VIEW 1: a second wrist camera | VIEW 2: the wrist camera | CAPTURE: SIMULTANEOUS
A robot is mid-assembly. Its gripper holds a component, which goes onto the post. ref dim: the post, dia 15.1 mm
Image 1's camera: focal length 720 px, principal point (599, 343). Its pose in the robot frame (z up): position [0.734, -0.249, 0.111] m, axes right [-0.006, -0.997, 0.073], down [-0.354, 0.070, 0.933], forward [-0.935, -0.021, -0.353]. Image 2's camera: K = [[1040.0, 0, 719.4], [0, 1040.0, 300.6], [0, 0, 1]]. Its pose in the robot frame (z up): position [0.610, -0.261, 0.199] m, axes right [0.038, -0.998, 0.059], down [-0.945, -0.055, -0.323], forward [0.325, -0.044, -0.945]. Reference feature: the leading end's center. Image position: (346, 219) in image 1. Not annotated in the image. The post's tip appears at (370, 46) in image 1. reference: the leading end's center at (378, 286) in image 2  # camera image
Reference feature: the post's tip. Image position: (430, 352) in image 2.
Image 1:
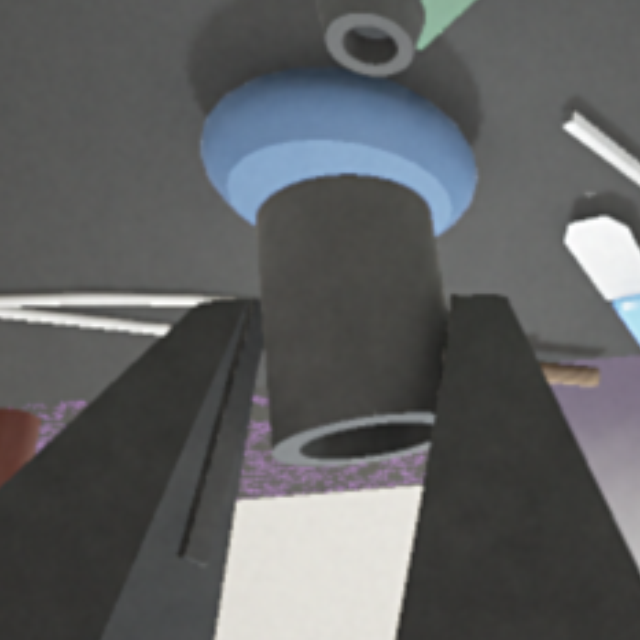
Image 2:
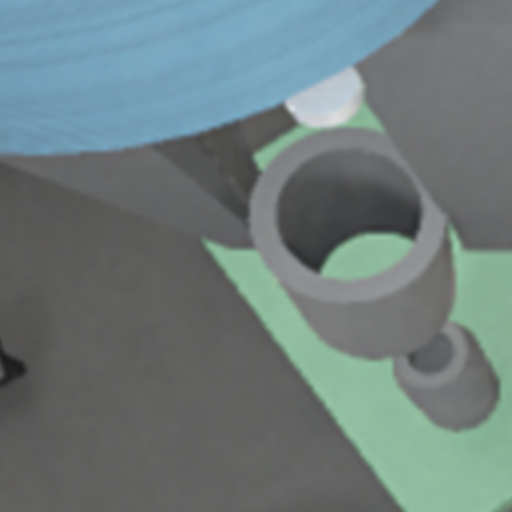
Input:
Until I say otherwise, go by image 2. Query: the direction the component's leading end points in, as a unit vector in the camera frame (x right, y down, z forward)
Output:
[-0.20, 0.27, 0.94]
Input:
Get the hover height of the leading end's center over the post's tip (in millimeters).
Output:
28.4 mm
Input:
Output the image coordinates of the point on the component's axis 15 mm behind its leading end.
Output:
(365, 251)
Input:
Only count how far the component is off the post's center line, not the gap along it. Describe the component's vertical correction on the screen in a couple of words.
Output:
Move it down
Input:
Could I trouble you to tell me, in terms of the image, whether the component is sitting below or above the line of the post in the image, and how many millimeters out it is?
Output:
Above, 1.1 mm
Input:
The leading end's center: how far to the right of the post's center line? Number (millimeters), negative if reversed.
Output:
-1.4
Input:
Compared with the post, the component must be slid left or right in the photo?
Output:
Right
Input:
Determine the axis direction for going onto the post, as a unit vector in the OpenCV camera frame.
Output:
[-0.06, 0.32, 0.94]
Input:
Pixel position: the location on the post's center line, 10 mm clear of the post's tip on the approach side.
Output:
(417, 334)
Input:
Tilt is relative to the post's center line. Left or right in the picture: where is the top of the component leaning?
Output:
Right
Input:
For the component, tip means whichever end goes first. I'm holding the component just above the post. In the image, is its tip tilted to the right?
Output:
No
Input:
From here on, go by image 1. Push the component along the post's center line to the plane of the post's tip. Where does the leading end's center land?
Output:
(357, 40)
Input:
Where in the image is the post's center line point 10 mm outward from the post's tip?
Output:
(367, 104)
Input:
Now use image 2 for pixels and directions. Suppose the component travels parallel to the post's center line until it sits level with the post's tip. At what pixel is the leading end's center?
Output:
(422, 345)
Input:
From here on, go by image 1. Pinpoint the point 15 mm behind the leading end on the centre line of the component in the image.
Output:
(359, 330)
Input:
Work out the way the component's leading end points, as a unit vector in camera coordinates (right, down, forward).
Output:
[-0.21, -0.93, 0.31]
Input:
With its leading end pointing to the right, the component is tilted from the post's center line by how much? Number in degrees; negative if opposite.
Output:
-8
